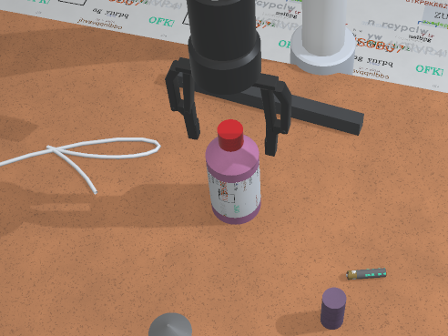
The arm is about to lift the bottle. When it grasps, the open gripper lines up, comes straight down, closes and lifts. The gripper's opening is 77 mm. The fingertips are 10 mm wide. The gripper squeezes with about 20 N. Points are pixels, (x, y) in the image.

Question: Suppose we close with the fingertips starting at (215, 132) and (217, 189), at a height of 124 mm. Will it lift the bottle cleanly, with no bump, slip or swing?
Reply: No
